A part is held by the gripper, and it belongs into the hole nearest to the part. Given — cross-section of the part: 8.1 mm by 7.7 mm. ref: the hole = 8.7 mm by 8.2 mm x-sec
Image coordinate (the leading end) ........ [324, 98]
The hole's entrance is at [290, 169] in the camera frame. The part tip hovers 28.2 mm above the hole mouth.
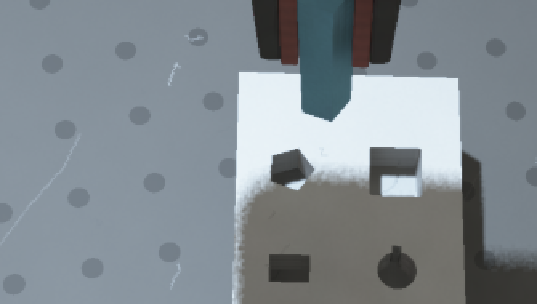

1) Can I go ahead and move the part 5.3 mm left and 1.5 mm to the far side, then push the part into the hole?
No. Swing the part's rear end 2.2° right, pivoting on its leading end. Then make that move, and slide it straight in.
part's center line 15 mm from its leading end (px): [324, 44]
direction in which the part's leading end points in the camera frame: [-0.01, 0.23, 0.97]
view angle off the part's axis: 30.3°
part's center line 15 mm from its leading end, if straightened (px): [328, 44]
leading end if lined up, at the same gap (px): [291, 88]
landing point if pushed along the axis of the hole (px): [318, 177]
